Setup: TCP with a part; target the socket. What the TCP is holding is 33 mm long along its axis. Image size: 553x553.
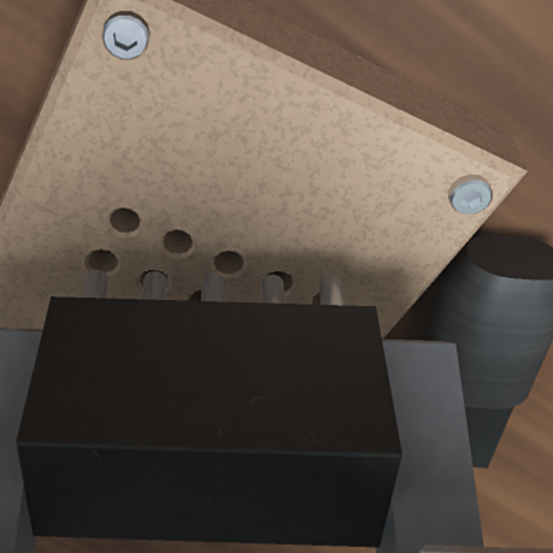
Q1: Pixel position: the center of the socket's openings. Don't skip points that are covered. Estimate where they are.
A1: [216, 283]

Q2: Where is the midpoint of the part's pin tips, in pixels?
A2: [212, 303]

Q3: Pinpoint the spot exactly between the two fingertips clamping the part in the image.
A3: [211, 354]

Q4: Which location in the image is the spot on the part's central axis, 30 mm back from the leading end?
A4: [207, 476]

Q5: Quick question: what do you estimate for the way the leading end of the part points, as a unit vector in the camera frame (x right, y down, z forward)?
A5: [0.03, -0.64, 0.76]

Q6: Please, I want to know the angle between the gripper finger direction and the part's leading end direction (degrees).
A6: 17°

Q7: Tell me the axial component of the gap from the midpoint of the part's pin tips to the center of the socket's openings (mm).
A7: 4.7 mm

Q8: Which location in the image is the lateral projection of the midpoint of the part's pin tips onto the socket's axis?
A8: [215, 305]

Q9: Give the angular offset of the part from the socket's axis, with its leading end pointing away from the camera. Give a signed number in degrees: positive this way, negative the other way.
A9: 0

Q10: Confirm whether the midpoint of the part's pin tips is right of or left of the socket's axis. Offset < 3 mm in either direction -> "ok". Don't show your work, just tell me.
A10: ok

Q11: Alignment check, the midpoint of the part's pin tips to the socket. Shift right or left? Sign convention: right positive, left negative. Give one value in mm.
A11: 0.4

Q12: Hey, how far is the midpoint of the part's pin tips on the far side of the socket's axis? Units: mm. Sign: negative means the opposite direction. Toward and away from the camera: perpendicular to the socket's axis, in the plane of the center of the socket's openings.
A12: -0.3

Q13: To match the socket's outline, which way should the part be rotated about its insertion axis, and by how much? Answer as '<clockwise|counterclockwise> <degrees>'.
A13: clockwise 25

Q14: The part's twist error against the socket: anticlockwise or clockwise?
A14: The twist error is anticlockwise.

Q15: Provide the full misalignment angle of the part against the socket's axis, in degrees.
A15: 0°
